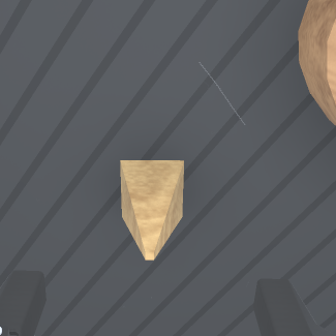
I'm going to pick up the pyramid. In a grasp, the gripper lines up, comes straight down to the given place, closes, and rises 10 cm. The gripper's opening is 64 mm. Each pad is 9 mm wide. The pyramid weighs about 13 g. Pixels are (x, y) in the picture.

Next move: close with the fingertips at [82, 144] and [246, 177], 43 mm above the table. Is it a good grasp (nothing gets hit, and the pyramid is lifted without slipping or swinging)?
No.
